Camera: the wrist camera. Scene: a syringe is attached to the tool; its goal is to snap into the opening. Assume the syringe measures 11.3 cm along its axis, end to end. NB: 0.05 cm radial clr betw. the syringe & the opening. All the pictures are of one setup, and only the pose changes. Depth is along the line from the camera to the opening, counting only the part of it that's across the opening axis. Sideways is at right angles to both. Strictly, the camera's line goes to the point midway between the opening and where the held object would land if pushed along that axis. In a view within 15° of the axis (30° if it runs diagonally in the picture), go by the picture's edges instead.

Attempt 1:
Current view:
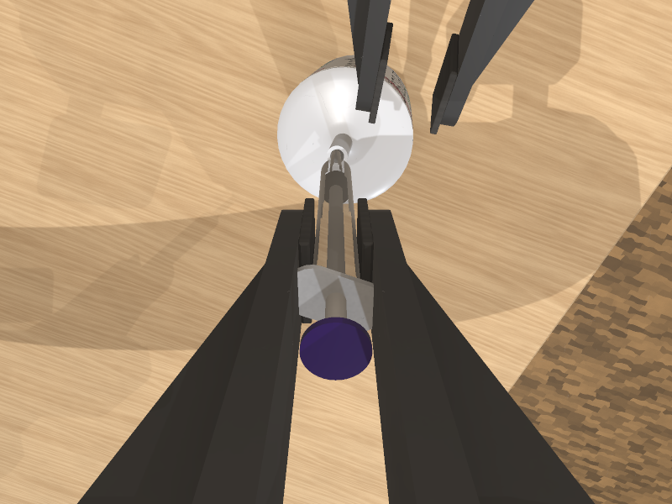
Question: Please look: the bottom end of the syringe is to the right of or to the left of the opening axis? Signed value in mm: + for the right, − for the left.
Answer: -0.7

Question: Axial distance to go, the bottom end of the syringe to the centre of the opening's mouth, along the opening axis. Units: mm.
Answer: 3.1 mm

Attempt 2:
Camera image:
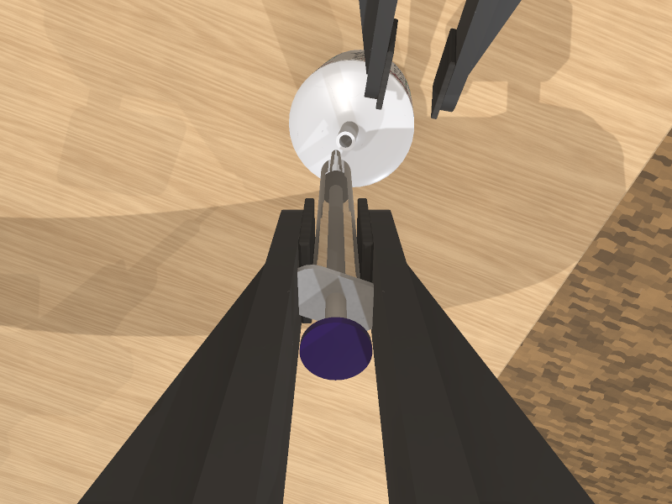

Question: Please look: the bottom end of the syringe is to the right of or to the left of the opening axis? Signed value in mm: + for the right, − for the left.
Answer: -1.6

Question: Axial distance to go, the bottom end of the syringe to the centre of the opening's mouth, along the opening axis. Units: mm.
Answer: 23.3 mm

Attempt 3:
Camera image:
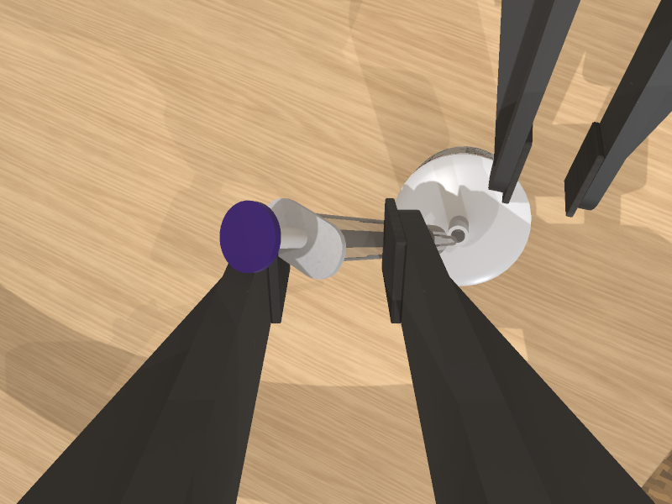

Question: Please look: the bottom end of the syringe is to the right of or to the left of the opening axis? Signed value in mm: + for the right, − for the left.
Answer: -1.7

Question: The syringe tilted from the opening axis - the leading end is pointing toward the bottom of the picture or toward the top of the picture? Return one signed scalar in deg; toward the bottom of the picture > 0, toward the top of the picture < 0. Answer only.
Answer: +13

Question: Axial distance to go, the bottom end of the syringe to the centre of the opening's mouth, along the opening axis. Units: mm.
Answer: Hard to tell when looking along the axis: probably 0 to 15 mm. A look from the side would help.

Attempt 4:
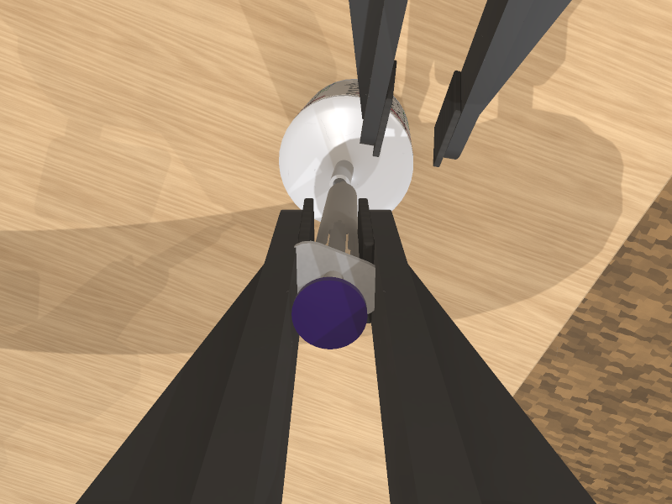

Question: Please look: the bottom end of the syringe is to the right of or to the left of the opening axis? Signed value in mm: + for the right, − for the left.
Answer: +1.4

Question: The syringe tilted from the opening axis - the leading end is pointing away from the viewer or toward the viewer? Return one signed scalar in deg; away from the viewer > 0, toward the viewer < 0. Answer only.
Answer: +9

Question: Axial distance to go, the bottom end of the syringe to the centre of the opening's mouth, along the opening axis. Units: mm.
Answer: 1.3 mm

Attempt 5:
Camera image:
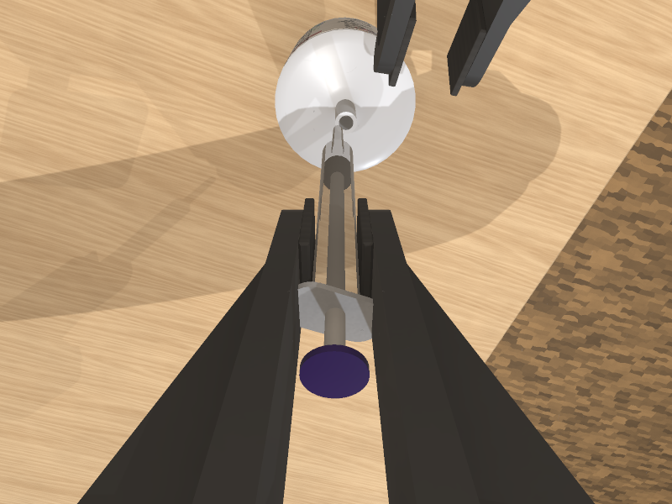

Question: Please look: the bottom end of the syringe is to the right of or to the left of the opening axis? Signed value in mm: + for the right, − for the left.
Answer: -3.0

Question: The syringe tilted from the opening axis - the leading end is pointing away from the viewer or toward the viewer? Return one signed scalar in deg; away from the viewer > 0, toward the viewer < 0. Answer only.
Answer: -5

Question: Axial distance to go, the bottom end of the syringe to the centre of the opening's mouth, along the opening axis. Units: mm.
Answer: 4.2 mm
